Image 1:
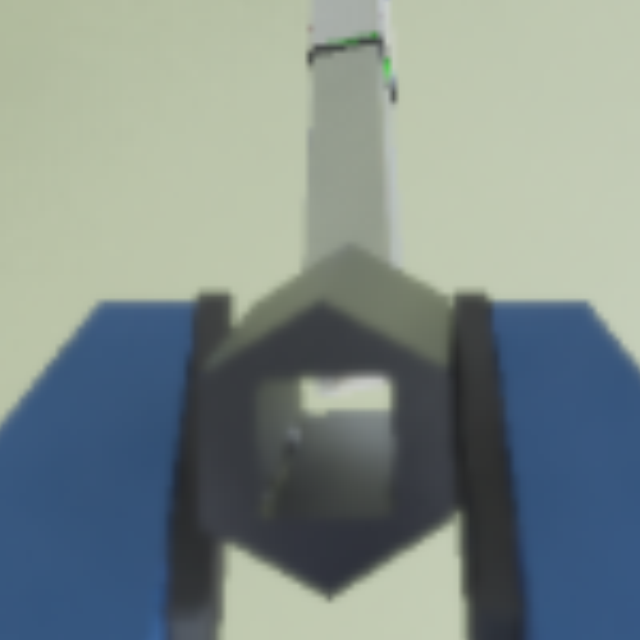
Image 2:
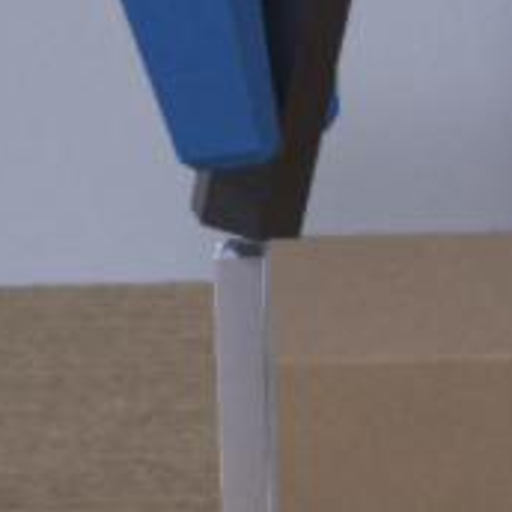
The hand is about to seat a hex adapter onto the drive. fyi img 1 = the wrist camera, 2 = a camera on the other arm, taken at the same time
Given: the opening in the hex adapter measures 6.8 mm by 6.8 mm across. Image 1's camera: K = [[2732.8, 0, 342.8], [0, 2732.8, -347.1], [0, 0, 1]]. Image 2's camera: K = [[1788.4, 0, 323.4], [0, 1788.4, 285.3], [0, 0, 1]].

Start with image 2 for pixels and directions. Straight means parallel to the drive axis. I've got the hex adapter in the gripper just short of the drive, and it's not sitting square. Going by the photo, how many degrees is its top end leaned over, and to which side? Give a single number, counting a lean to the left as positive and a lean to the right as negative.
-13°

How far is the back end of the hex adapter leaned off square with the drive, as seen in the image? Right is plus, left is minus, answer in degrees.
13°

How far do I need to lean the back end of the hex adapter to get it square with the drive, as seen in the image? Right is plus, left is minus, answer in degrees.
-13°

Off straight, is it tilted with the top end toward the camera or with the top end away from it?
Top toward

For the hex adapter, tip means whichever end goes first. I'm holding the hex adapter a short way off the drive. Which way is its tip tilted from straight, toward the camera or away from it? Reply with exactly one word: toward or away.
away

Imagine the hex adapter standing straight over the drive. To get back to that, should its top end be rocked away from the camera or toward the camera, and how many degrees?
Away from the camera, 3 degrees.
